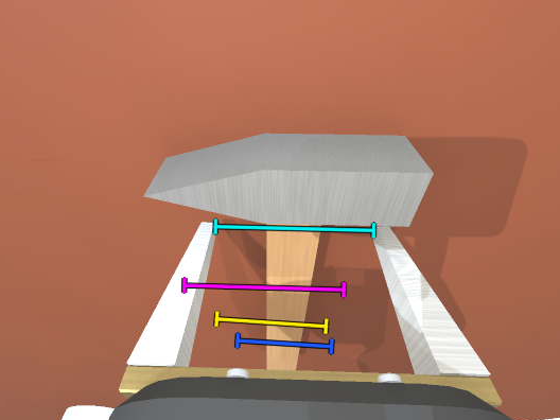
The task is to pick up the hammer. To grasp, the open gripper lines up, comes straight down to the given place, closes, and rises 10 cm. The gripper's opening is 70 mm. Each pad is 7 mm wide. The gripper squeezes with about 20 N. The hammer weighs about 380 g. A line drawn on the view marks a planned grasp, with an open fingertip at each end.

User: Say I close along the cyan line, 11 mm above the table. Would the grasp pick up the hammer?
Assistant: Yes.
